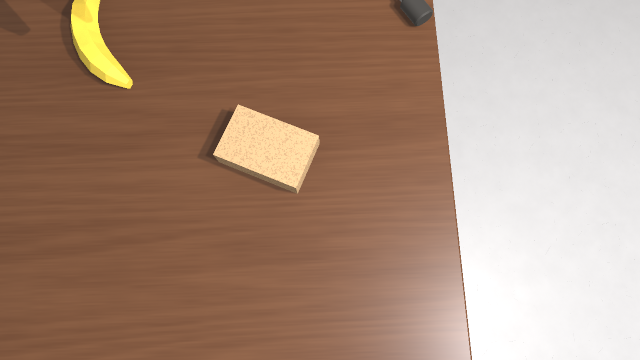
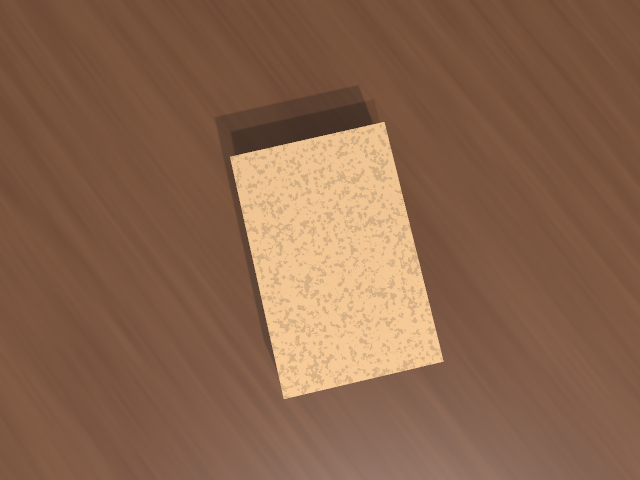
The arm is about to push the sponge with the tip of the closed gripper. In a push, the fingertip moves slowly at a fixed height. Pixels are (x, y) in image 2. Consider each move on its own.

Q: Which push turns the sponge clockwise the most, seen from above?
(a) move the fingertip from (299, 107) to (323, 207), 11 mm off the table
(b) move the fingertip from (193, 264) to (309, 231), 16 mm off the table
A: (b)

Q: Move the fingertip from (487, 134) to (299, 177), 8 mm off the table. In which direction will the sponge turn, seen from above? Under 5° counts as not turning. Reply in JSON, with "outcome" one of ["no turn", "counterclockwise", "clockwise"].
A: {"outcome": "counterclockwise"}

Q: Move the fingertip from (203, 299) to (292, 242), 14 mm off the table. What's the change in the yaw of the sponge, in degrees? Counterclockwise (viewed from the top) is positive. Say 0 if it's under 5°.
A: -30

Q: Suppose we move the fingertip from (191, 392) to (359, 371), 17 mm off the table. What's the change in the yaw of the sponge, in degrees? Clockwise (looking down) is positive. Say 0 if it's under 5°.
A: -36
